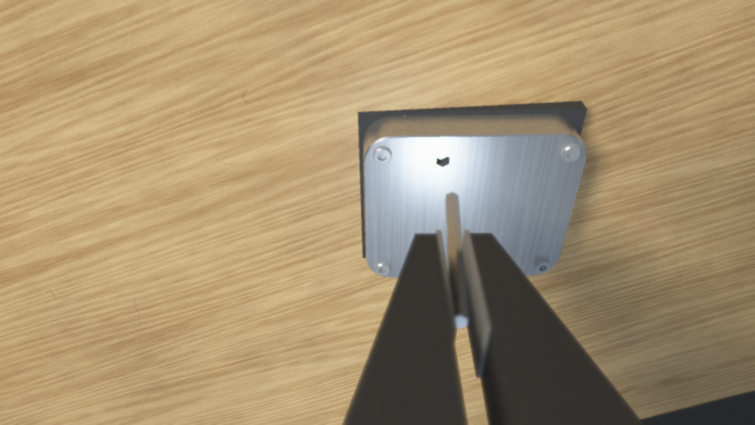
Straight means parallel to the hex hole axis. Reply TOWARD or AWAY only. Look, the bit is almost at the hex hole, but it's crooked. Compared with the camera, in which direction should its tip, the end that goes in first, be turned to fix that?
TOWARD
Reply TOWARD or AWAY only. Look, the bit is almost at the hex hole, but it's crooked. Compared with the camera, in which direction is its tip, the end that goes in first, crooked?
AWAY
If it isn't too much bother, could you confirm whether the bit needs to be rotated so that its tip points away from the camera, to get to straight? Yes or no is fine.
No
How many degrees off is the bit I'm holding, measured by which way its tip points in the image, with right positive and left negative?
4°
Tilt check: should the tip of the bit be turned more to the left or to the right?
left
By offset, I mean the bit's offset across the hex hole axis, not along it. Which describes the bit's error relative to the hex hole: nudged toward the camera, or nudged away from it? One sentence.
It's nudged toward the camera.
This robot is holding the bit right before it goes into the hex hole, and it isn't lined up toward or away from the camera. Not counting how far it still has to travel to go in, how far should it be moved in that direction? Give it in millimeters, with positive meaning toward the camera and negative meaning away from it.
-1.7 mm
